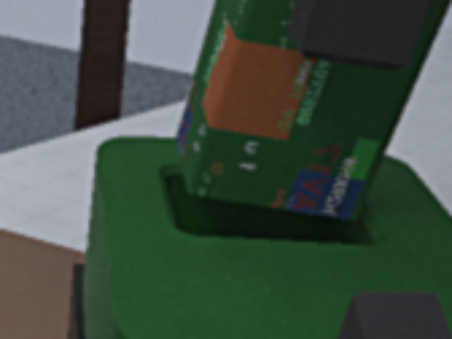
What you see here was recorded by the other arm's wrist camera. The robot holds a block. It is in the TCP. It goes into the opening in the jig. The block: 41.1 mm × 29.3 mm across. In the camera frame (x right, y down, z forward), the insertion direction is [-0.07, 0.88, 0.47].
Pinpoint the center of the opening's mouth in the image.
(266, 201)
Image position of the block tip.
(262, 176)
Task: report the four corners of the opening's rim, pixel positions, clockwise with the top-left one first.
(163, 165), (340, 176), (382, 242), (180, 230)
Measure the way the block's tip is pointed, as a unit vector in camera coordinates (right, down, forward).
[-0.18, 0.82, 0.54]
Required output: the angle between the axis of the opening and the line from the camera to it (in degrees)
64
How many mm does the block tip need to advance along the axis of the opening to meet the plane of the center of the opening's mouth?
3.7 mm
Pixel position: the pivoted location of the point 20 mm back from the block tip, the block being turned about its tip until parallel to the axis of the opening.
(277, 99)
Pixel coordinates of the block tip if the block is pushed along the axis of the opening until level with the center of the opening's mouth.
(259, 190)
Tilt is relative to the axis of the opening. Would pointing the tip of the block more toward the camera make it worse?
No
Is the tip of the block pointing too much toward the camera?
No
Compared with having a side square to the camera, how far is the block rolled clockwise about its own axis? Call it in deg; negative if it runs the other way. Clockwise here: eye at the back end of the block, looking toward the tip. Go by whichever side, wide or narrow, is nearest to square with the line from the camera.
-20
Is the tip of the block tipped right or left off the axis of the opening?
left
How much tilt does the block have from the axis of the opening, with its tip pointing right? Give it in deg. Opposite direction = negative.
-8
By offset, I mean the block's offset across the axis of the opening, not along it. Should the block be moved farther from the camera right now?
No
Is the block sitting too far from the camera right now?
Yes
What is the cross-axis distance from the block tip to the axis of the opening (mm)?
6.1
